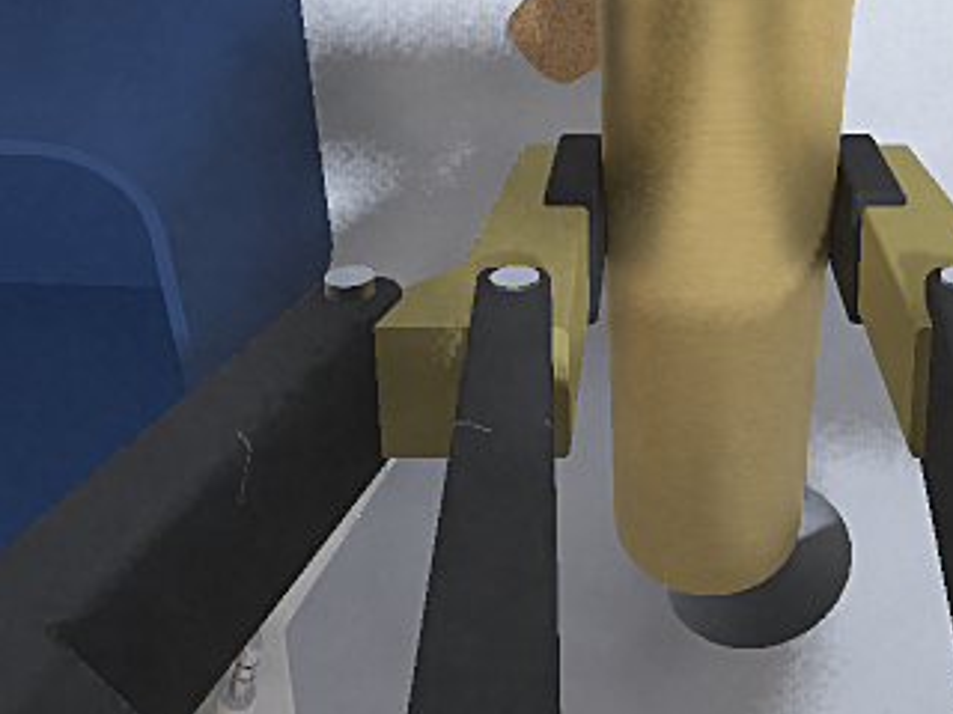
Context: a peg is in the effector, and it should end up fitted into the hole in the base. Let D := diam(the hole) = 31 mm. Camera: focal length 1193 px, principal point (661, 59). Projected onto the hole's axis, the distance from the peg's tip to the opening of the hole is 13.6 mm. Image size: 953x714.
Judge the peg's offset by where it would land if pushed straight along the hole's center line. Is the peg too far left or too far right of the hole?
left
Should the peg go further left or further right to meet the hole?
right
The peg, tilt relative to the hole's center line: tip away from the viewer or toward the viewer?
Away
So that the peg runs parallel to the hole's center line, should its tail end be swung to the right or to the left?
Left
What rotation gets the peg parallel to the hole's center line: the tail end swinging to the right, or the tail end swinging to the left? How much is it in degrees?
Left, 13°
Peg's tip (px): (707, 509)
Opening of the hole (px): (755, 557)
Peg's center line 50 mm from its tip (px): (715, 272)
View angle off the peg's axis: 36°
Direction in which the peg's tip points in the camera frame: [0.00, 0.84, 0.55]
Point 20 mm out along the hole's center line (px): (730, 477)
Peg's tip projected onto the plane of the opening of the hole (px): (725, 562)
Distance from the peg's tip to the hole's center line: 5.1 mm
